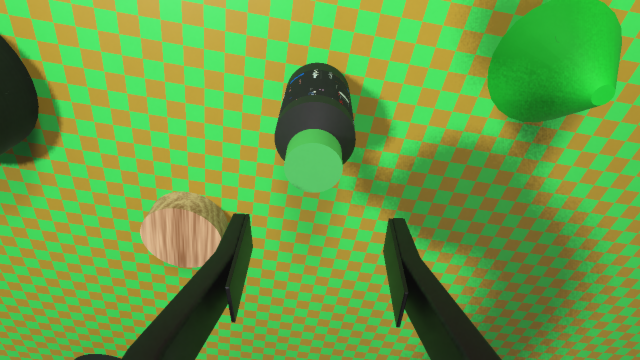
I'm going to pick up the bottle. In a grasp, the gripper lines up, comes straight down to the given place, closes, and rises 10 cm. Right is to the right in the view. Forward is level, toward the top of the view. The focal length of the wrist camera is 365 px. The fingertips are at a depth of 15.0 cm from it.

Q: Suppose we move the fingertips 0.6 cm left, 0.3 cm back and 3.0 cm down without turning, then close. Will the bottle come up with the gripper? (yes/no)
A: no

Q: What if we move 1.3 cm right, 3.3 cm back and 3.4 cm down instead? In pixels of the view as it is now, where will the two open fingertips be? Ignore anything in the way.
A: (293, 235) and (396, 238)

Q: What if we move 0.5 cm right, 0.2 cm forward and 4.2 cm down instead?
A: (275, 171) and (385, 174)

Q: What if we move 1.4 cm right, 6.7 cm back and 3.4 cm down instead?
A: (296, 276) and (389, 279)

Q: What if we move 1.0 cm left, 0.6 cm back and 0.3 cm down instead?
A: (230, 235) and (359, 239)
